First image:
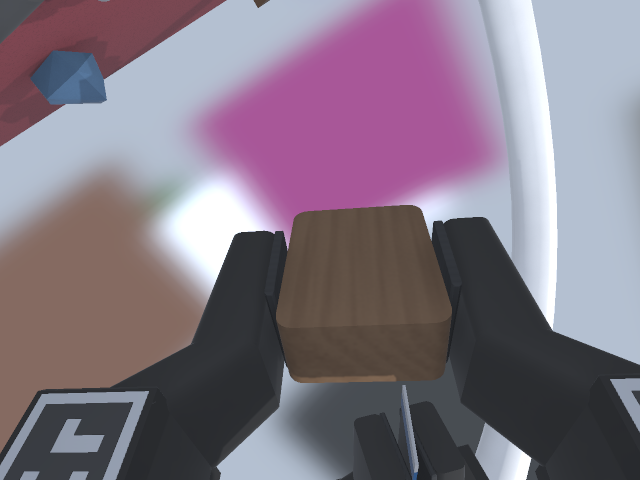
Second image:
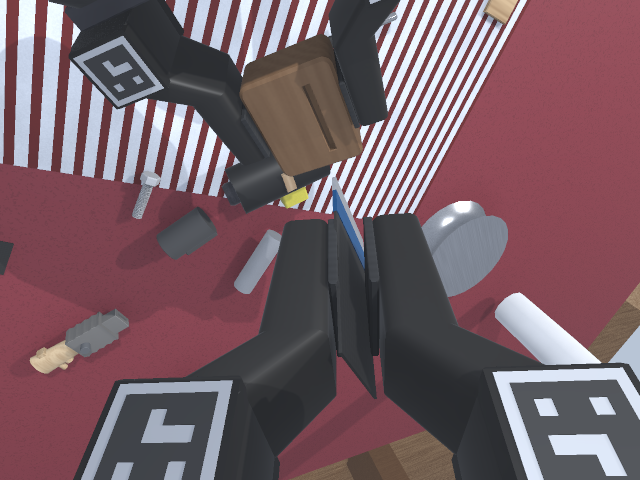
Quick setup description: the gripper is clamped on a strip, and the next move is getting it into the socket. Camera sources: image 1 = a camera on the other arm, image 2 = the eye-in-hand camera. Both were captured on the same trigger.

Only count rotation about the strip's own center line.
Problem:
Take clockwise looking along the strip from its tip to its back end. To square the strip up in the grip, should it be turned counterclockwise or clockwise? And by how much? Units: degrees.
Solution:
Counterclockwise, 14 deg
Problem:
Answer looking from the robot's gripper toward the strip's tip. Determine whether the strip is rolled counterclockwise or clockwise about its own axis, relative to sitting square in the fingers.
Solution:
Counterclockwise
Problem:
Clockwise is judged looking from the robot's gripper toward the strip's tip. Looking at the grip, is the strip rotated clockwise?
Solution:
No
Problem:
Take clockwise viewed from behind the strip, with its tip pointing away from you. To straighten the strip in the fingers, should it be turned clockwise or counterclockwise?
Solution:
Clockwise
